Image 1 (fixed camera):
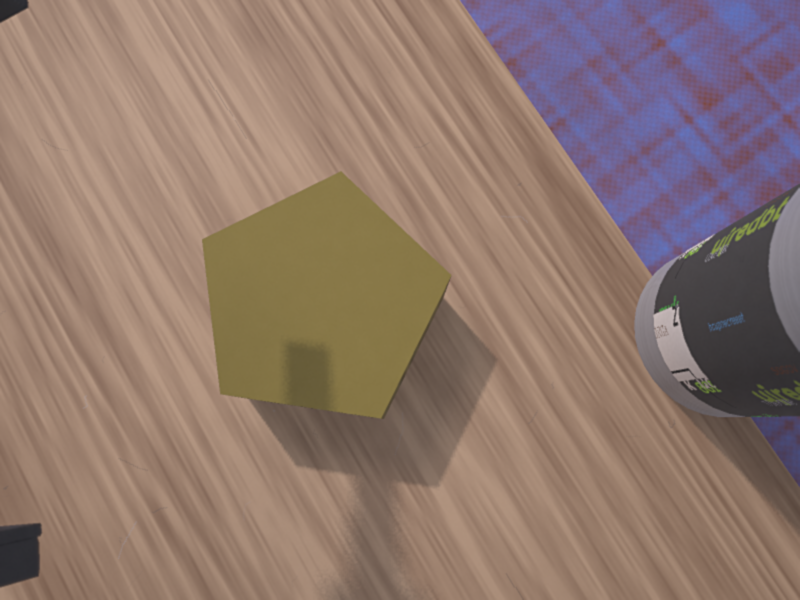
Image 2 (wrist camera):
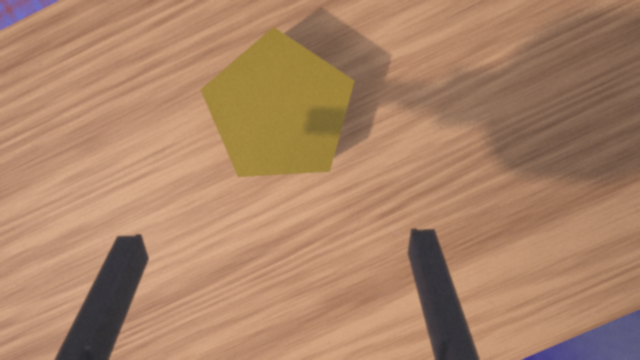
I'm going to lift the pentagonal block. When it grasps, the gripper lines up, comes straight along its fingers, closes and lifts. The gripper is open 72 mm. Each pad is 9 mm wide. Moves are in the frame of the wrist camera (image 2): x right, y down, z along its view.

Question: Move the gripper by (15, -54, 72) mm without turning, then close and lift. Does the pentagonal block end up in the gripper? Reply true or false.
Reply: false

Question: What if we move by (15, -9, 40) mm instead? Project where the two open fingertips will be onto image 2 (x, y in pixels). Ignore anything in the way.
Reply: (229, 204) and (427, 200)

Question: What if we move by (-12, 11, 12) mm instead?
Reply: (120, 275) and (360, 270)

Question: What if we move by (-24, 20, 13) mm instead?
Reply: (82, 305) and (320, 300)

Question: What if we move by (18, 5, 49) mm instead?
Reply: (243, 240) and (430, 236)
